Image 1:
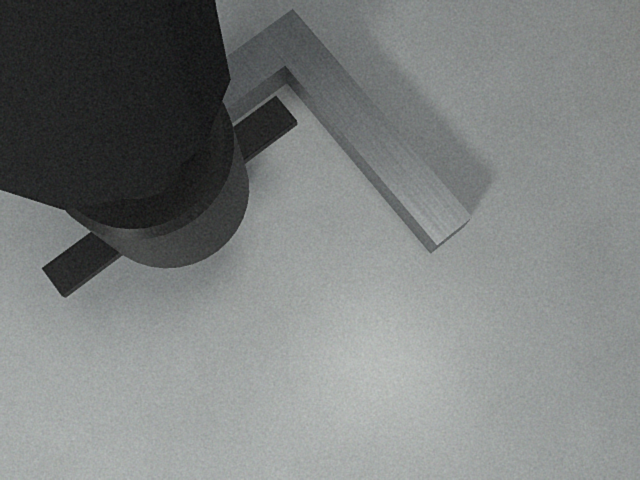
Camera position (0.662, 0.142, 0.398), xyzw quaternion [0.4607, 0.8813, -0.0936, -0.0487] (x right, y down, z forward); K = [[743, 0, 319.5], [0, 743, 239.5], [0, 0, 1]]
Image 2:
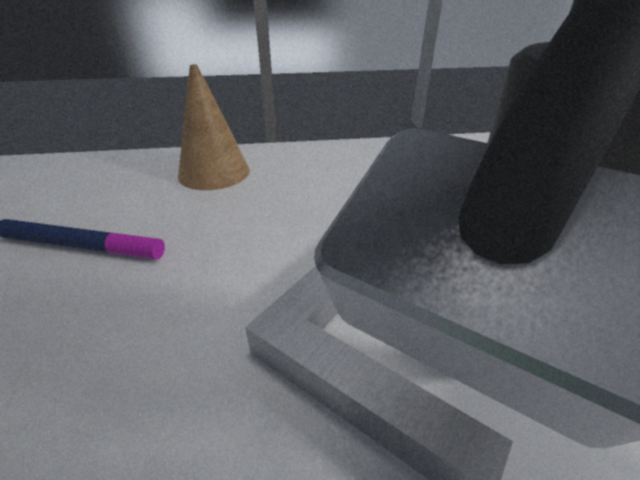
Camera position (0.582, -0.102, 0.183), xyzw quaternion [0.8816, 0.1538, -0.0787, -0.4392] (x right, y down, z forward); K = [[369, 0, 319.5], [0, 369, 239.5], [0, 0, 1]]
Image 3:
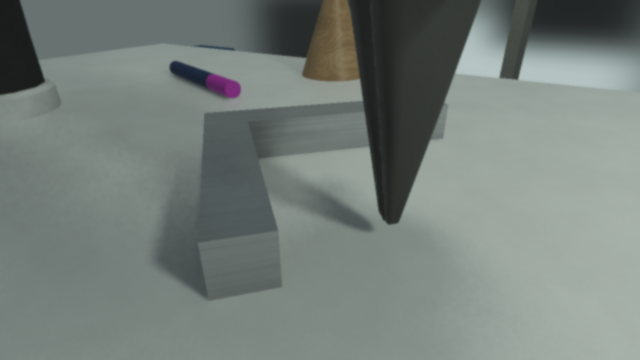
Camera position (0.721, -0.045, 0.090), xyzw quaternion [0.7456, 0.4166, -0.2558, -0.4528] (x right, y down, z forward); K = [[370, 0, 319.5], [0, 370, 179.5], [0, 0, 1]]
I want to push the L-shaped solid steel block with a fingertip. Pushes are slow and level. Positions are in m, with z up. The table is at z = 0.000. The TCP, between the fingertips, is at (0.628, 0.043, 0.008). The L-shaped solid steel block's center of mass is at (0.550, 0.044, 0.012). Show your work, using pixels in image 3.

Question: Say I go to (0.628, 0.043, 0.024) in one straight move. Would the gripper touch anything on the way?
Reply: Path of the gripper's tip: (388, 219) to (391, 183)
Height above the table: 0.008 m to 0.024 m
Nothing is in the way.
Answer: No.
